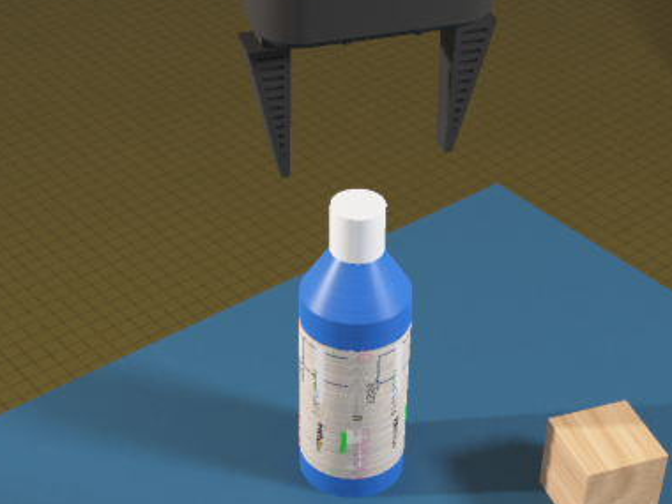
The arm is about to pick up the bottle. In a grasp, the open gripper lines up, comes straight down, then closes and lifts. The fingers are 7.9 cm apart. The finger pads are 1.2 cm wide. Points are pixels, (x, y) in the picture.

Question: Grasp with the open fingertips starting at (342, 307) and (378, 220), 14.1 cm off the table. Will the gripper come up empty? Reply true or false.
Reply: false
